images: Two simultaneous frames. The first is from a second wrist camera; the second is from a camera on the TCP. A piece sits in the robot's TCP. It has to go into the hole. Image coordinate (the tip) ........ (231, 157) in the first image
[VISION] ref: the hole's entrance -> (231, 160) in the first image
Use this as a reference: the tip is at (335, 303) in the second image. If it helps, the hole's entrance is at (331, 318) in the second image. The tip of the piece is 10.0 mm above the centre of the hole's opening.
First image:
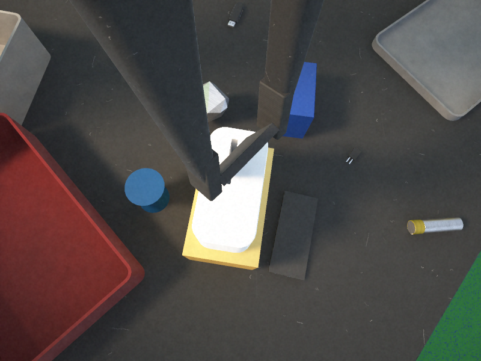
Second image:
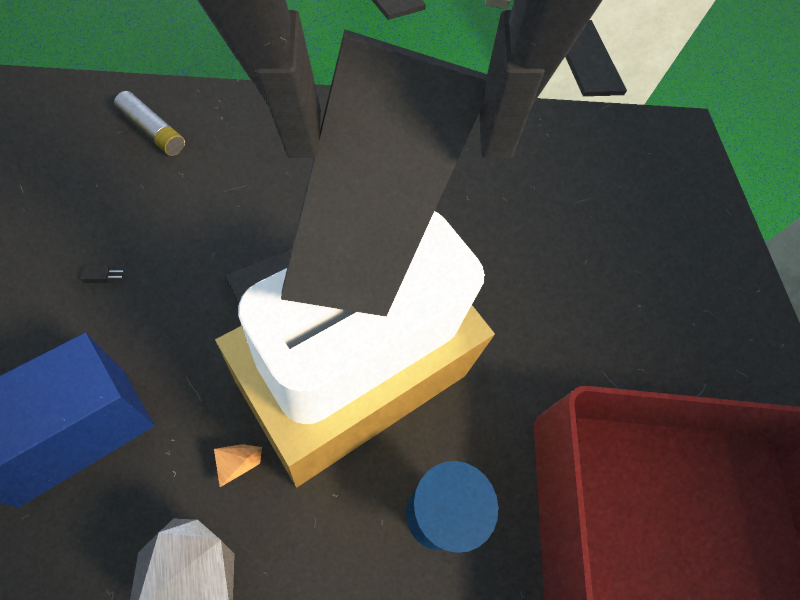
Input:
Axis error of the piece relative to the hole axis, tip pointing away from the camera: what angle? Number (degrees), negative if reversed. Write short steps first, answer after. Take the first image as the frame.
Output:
Tip at (231, 157)
50 mm back along its center line: (239, 155)
If it were straight, that would be at (232, 123)
The difference has a component of 29.2 px towards the camera
At about 1.69 px/mm, that's 29.2 / 1.69 = 17.3 mm
Its top leans asin(17.3 / 50) = 20° that way, so its tip points away from the camera
=> +20

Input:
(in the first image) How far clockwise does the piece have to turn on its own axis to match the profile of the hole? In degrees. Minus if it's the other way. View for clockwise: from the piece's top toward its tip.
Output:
-34

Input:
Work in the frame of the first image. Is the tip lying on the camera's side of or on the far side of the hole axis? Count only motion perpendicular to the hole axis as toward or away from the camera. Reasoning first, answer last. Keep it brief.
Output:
The first image: tip at (231, 157), hole at (231, 160)
The second image: tip at (335, 303), hole at (331, 318)
Let g be the gap along the axis, d the offset away from the first image's camera, and s the offset to the right in the first image
s ≈ -0.1 mm
In the first image it looks 2.4 mm out along the axis: 0.36 g + 0.93 d = 2.4
In the second image it looks 4.8 mm out along the axis: 0.42 g - 0.57 d + 0.7 s = 4.8
Solving: g = 9.9 mm, d = -1.3 mm
=> camera's side
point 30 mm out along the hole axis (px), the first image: (232, 144)
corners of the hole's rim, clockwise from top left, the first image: (231, 138), (238, 139), (230, 184), (223, 183)
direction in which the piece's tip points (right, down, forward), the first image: [-0.12, -0.06, 0.99]
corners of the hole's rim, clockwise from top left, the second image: (282, 337), (370, 289), (378, 300), (289, 349)
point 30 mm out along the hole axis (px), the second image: (332, 275)
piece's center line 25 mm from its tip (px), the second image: (354, 247)
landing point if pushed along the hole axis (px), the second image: (334, 316)
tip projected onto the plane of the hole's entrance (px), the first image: (230, 162)
